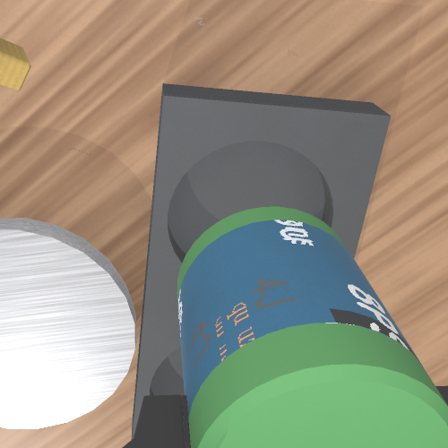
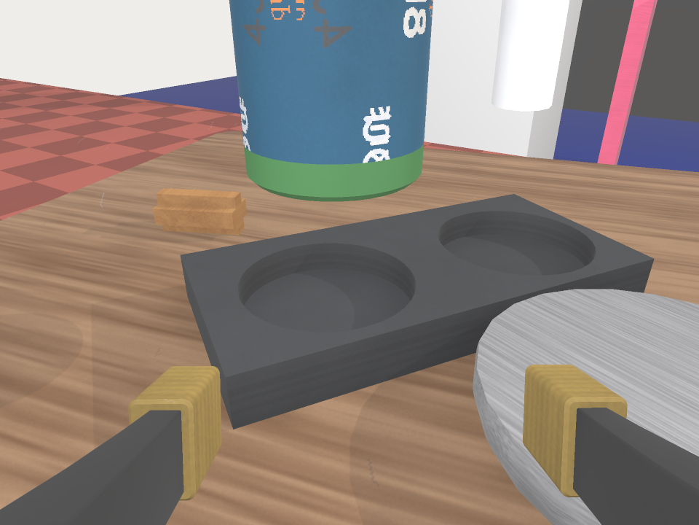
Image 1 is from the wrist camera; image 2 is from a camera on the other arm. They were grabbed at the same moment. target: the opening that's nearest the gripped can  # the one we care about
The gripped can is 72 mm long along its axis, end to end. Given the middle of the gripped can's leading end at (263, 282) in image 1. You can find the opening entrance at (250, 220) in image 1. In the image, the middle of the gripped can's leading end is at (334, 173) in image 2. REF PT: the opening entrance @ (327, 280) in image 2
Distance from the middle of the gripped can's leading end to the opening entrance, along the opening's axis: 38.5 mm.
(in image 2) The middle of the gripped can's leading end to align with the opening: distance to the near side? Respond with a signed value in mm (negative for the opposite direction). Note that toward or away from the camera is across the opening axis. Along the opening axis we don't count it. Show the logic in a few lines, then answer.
Image 2: leading end at (334, 173), opening at (327, 280)
Image 1: leading end at (263, 282), opening at (250, 220)
Let g be the gap along the axis, d the offset away from image 2's camera, and s the offset to the right in image 2
s ≈ 3.2 mm
In image 2 it looks 33.4 mm out along the axis: 0.87 g + 0.49 d - 0.01 s = 33.4
In image 1 it looks -2.7 mm across the axis (right is positive): 0.66 d - 0.75 s = -2.7
Solving: g = 38.7 mm, d = -0.5 mm
So: -0.5

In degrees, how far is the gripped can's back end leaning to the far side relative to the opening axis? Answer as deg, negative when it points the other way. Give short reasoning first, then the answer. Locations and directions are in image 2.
If it were straight, the gripped can would be seen about 72° from end-on
It's seen about 72° from end-on
Its back end leans 72 - 72 = 0°
So: 0
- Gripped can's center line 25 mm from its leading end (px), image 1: (280, 332)
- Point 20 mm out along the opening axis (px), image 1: (259, 246)
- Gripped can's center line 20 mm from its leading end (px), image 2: (333, 107)
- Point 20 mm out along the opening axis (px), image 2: (325, 227)
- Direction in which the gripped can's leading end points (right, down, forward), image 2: [0.00, 0.88, 0.47]
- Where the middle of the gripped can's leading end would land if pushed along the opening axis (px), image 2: (336, 281)
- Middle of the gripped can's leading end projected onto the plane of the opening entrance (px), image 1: (245, 227)
